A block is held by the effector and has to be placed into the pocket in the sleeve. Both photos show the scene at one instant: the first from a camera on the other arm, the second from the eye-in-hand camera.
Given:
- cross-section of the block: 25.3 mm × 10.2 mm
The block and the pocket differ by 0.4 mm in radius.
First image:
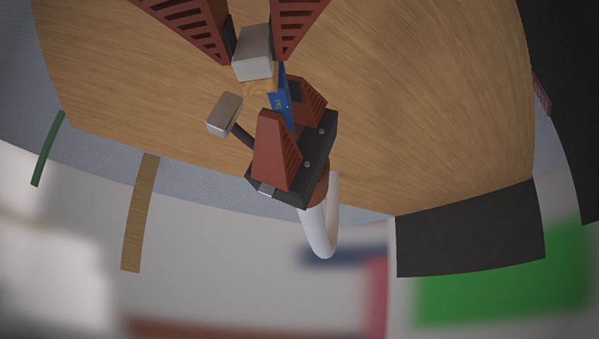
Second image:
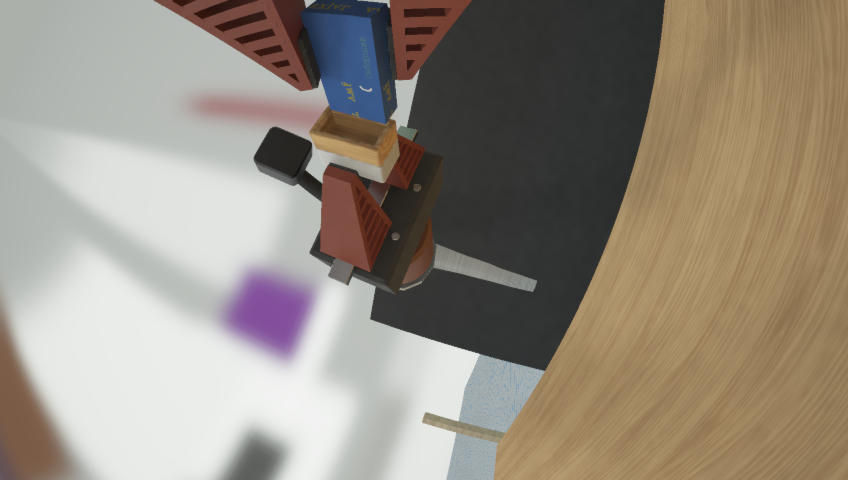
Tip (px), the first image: x=275, y=74
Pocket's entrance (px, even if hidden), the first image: x=263, y=73
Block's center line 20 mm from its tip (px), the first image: x=280, y=95
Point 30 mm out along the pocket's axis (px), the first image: x=273, y=104
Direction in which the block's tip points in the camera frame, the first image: [-0.11, -0.37, -0.92]
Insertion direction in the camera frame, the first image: [-0.11, -0.37, -0.92]
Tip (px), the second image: x=363, y=108
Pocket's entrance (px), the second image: x=351, y=125
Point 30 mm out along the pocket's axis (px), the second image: x=335, y=69
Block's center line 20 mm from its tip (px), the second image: x=355, y=69
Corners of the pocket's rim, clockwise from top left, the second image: x=331, y=110, x=385, y=123, x=373, y=143, x=318, y=128
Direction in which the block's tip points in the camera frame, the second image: [0.02, 0.36, 0.93]
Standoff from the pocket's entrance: 6 mm
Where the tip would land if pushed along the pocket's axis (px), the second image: x=365, y=118
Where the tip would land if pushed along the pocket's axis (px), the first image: x=273, y=67

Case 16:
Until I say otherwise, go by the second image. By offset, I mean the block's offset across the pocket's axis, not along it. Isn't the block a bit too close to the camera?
No

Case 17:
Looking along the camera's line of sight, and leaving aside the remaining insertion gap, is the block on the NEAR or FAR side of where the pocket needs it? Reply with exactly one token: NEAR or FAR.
FAR

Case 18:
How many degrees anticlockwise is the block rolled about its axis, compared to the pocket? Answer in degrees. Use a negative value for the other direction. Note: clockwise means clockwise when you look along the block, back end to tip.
-1

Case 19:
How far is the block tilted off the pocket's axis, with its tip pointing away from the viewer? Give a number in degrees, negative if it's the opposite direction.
0

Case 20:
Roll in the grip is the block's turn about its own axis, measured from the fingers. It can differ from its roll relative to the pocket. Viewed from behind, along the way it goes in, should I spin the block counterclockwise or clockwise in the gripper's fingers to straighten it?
counterclockwise

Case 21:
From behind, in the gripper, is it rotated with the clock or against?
with

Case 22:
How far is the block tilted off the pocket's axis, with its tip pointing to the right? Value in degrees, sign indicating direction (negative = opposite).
0

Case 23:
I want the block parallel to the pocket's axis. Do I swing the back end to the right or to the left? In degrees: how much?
0°
